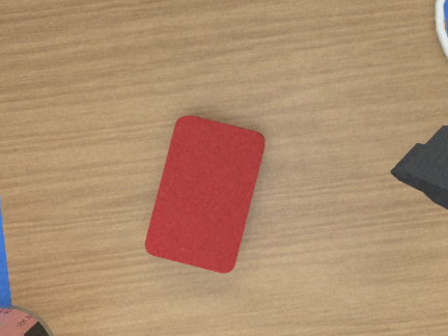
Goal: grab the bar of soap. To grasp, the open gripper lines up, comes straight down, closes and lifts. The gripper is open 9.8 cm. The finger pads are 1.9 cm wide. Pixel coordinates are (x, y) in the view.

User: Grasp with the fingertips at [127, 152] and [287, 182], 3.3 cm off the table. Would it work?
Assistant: No
